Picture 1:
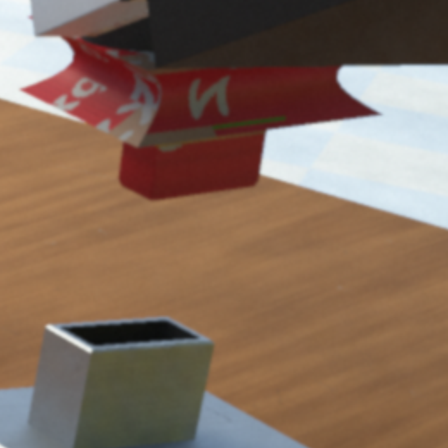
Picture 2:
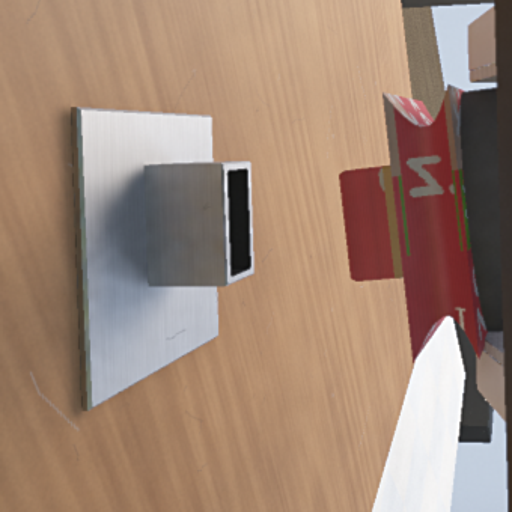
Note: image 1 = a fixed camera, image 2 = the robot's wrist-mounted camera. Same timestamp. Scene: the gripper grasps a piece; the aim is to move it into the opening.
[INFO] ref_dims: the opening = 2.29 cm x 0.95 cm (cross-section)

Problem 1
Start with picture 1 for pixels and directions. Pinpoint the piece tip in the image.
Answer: x=188, y=185
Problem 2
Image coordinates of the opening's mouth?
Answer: x=130, y=332
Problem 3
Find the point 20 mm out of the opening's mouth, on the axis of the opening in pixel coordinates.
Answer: x=152, y=218
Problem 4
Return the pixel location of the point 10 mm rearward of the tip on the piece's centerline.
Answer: x=196, y=126
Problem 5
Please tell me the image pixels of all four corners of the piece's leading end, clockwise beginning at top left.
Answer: x=119, y=184, x=222, y=170, x=256, y=186, x=151, y=201
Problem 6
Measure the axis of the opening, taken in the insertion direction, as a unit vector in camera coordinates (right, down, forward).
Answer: [-0.11, 0.93, 0.35]
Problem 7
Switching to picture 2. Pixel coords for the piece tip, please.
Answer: x=351, y=224
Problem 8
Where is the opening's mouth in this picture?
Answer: x=239, y=221
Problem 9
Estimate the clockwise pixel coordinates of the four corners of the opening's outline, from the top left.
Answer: x=226, y=169, x=248, y=167, x=251, y=268, x=230, y=277
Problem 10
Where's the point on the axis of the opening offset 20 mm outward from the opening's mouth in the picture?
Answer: x=327, y=220
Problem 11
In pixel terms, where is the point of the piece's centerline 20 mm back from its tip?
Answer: x=447, y=214
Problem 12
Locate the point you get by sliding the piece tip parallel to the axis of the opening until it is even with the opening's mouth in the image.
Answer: x=224, y=225
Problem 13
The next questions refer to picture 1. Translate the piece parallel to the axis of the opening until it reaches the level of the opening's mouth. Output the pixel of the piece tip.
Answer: x=156, y=346
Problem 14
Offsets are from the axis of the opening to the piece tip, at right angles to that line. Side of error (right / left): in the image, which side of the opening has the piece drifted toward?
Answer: Right
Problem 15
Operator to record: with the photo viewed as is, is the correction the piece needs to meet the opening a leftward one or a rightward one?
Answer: Leftward
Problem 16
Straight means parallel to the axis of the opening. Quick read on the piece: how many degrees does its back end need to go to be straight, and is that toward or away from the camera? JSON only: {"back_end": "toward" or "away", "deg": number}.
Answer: {"back_end": "away", "deg": 4}
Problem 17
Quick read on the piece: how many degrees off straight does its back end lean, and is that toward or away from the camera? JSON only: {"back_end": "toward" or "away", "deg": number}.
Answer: {"back_end": "toward", "deg": 4}
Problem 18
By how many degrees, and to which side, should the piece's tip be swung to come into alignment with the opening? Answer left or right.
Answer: 3 degrees, left
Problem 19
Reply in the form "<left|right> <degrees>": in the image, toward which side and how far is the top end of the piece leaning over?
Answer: left 3
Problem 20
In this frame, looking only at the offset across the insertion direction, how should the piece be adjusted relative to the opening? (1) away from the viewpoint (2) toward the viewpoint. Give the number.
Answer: 1
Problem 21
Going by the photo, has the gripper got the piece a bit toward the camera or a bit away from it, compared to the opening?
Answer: A bit toward the camera, 4.8 mm.
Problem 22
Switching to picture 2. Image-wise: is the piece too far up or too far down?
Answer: Too far down
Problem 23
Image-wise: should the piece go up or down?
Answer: Up
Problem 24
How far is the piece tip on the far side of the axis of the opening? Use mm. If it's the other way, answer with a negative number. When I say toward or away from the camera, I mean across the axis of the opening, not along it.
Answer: -6.5
